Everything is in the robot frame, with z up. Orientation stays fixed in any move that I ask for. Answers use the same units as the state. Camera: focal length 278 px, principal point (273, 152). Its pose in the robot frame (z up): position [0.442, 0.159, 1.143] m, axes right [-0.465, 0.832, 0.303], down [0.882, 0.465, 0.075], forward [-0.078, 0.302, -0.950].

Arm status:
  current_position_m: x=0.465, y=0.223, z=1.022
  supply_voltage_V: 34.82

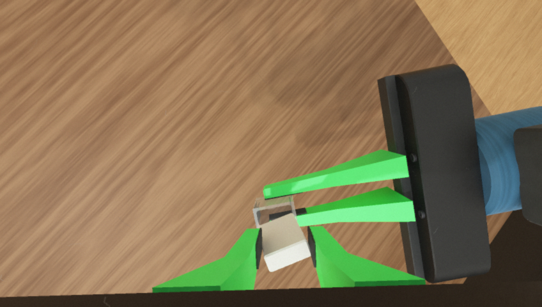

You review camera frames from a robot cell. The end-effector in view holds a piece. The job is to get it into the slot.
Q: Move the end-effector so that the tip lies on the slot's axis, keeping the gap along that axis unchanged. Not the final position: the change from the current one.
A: x=-0.001, y=-0.002, z=0.000
